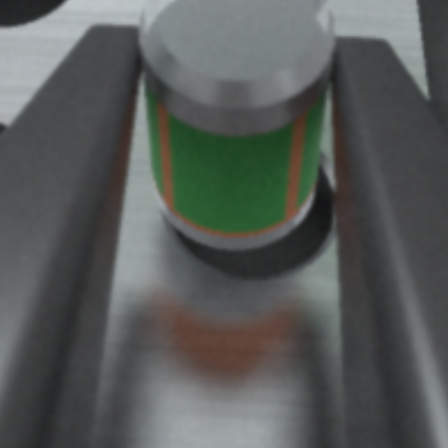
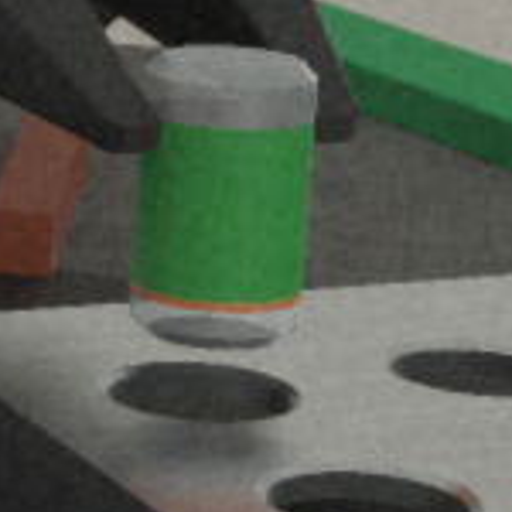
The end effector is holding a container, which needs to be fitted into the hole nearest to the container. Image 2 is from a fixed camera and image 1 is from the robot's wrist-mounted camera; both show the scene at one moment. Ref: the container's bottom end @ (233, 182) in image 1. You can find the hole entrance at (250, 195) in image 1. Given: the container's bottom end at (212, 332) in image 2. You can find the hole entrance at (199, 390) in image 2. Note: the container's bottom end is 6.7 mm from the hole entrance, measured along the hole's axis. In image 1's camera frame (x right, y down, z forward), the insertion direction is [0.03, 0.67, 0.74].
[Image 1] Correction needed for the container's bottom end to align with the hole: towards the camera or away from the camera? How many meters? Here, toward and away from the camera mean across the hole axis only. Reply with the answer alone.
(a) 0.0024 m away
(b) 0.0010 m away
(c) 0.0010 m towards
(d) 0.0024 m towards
a
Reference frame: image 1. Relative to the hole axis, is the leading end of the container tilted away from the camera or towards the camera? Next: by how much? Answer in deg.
Away, 2°
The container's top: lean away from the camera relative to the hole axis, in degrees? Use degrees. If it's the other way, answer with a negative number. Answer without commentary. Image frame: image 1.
-2
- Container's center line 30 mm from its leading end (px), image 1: (236, 43)
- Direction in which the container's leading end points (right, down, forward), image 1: [0.05, 0.65, 0.76]
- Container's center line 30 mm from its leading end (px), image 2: (229, 97)
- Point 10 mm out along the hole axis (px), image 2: (205, 314)
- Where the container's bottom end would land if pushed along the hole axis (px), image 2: (209, 384)
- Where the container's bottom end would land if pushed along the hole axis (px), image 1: (232, 209)
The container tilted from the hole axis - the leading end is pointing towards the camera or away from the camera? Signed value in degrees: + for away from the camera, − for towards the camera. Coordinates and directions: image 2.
-2
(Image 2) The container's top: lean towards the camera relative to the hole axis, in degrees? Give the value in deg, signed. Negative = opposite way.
-2
